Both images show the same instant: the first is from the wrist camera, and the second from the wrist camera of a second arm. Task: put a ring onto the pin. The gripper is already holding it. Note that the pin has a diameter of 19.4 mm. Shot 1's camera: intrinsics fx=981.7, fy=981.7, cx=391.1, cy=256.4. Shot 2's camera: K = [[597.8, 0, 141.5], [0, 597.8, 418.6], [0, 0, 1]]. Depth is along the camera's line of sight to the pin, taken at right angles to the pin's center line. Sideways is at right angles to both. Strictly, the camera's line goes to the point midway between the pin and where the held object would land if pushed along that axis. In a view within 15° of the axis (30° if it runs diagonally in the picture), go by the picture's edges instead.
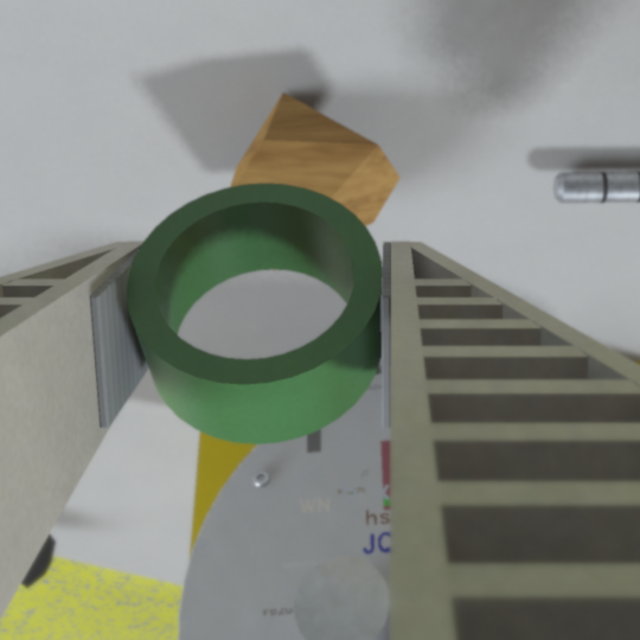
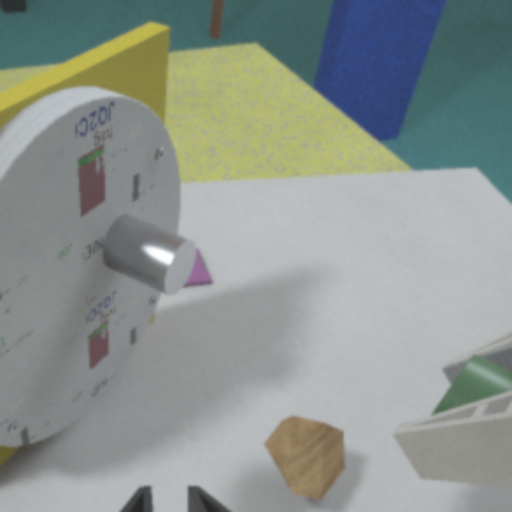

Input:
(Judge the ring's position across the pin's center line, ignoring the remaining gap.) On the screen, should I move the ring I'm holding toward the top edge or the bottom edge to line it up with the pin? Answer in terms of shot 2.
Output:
top

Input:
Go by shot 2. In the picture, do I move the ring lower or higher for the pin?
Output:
Move it higher in the picture.

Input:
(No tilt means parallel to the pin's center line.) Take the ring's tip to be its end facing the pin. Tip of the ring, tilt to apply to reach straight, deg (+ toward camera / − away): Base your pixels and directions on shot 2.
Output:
3°

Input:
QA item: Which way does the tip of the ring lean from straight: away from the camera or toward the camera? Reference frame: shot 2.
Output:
The tip leans 3° away from the camera.

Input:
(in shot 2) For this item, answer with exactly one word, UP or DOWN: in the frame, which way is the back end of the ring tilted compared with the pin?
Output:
DOWN

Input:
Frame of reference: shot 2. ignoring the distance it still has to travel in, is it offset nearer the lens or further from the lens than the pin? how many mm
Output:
further from the lens, 0.7 mm

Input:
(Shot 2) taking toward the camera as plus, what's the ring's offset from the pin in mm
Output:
-0.7 mm
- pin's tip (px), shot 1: (341, 603)
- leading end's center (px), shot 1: (266, 340)
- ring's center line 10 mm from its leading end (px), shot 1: (258, 294)
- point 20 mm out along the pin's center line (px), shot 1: (327, 567)
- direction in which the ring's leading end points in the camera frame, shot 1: [0.00, 0.63, 0.78]
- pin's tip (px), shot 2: (180, 268)
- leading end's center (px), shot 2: (442, 400)
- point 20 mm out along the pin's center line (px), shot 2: (232, 291)
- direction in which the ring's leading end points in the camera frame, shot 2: [-0.76, -0.52, 0.39]
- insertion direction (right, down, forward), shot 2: [-0.82, -0.46, 0.35]
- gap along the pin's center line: 90.4 mm
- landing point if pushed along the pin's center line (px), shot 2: (176, 280)
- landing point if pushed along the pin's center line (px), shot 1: (352, 584)

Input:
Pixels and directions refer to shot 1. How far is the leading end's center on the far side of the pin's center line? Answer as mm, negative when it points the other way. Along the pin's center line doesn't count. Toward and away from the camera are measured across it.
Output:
2.8

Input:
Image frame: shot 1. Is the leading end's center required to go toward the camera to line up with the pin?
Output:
yes

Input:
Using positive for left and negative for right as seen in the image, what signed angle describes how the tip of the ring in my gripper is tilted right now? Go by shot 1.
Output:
5°

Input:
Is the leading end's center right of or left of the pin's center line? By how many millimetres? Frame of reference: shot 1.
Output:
right, 3.4 mm

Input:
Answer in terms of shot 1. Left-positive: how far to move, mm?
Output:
3.4 mm
